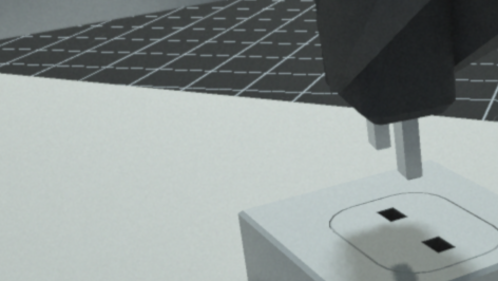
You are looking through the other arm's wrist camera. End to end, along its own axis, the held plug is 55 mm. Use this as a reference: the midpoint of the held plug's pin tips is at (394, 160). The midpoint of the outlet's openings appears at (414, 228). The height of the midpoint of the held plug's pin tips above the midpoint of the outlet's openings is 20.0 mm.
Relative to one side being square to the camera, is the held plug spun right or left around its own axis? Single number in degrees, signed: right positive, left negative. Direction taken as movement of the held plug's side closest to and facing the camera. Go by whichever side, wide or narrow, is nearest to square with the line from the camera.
18
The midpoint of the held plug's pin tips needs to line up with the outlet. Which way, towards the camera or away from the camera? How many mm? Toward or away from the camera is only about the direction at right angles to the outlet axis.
away, 2.2 mm
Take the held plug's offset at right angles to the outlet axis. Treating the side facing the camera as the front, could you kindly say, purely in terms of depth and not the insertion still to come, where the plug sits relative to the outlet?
In front of it
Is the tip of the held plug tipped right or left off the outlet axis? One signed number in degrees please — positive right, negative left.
3
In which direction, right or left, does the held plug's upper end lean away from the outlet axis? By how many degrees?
left, 3 deg
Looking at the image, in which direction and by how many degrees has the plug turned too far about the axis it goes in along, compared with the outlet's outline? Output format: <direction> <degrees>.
clockwise 12
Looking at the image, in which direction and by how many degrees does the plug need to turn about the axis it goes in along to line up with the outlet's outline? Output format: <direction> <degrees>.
counterclockwise 12
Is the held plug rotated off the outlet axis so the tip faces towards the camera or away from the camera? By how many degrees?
0 deg
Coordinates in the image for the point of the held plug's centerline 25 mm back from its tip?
(384, 58)
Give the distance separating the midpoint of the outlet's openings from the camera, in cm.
21.6 cm
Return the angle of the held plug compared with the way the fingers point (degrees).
61 deg
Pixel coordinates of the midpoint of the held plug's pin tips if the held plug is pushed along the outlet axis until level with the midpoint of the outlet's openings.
(397, 233)
